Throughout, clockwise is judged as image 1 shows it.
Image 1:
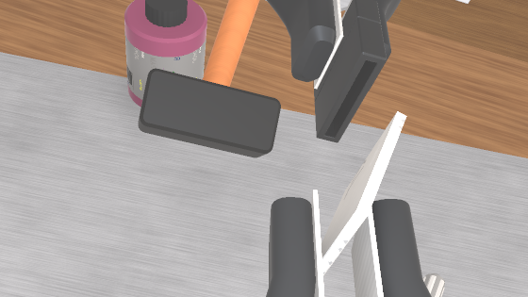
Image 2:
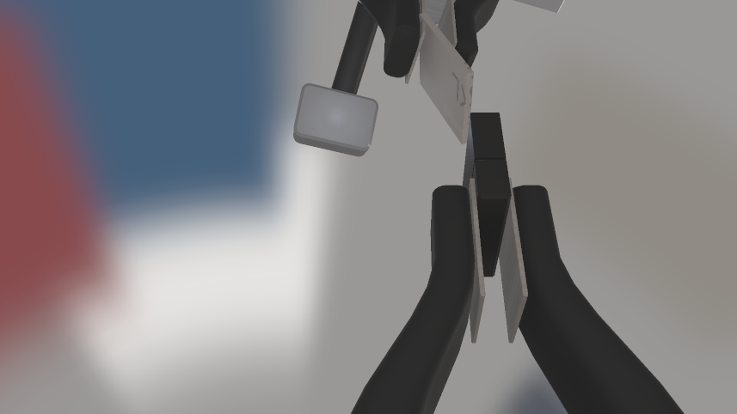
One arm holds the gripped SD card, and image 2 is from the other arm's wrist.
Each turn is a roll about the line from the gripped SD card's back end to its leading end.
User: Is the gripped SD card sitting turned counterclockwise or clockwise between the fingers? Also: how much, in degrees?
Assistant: 19 deg clockwise
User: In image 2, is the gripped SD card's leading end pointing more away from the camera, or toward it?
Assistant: Toward
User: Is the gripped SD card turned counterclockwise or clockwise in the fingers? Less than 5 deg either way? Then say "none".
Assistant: Clockwise
